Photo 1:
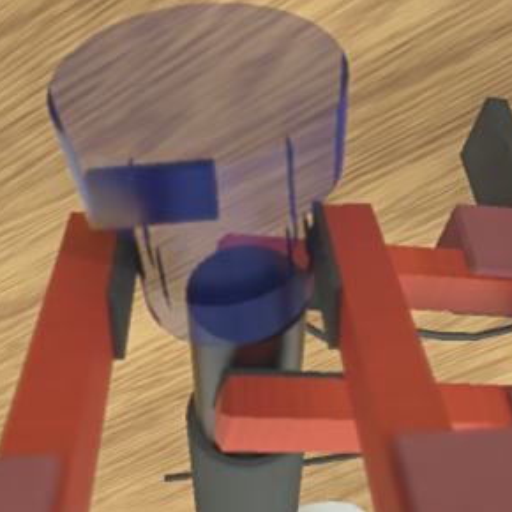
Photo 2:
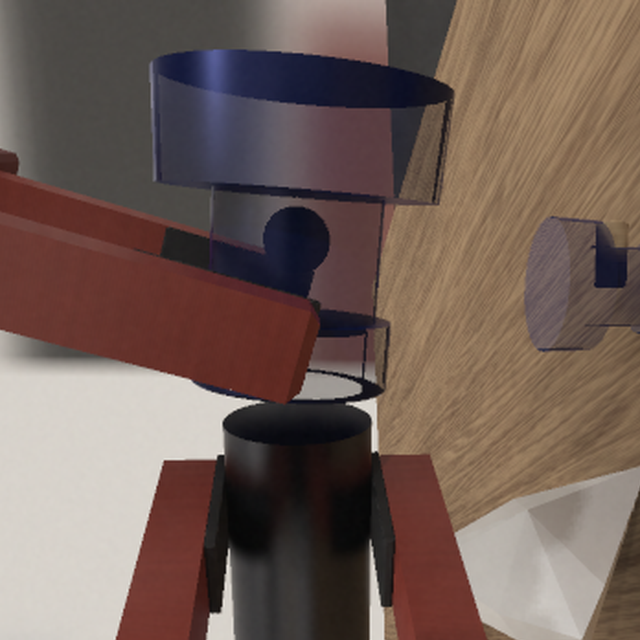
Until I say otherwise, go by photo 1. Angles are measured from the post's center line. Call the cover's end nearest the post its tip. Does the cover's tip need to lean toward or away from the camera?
It needs to lean away from the camera.
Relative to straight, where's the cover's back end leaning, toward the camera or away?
It's leaning away from the camera.
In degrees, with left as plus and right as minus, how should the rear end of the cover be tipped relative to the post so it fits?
-5°
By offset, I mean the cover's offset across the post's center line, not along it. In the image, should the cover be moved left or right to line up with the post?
Right
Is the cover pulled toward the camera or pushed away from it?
pulled
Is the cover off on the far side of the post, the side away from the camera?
No
